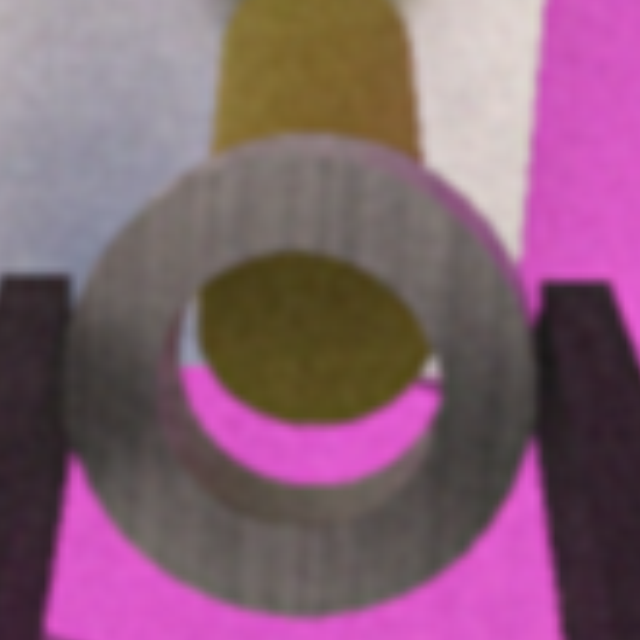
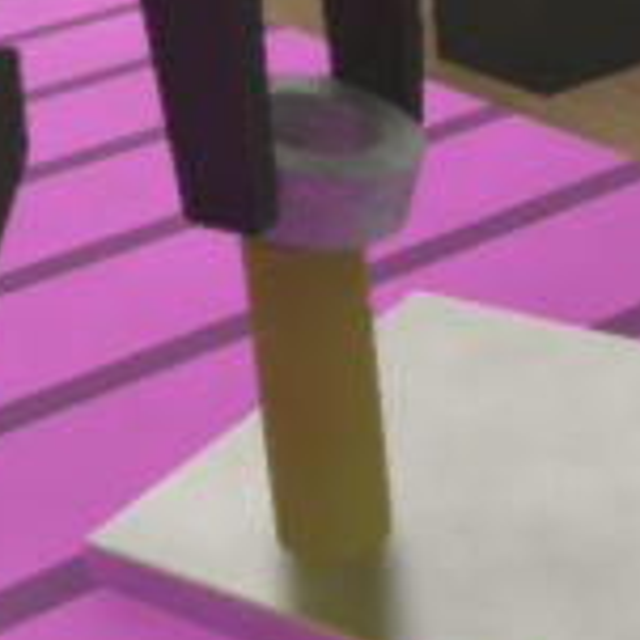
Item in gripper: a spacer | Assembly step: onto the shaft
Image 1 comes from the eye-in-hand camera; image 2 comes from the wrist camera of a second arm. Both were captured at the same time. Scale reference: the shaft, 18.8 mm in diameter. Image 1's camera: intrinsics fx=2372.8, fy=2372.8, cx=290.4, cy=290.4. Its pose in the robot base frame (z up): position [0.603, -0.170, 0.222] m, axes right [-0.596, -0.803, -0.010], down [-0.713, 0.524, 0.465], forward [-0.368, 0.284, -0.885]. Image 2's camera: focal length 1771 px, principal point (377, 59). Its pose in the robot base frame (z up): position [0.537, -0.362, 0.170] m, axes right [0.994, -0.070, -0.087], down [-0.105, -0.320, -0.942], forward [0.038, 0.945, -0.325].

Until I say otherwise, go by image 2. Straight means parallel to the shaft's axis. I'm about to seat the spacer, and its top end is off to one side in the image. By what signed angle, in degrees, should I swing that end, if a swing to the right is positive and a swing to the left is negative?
-17°
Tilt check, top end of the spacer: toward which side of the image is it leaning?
Right
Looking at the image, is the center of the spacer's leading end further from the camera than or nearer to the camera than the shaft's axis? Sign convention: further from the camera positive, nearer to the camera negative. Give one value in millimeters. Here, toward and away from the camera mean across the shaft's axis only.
0.2
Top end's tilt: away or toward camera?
toward
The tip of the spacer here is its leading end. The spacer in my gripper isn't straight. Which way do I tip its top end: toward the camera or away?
Away from the camera.
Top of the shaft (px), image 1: (316, 323)
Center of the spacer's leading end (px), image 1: (312, 355)
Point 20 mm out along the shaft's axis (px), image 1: (316, 460)
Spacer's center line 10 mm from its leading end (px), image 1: (299, 385)
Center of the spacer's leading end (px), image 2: (298, 191)
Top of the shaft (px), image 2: (300, 223)
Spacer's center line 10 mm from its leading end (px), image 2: (311, 132)
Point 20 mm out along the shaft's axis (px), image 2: (286, 98)
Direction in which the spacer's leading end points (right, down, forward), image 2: [-0.21, 0.90, 0.39]
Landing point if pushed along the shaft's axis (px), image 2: (302, 223)
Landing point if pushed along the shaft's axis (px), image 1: (312, 322)
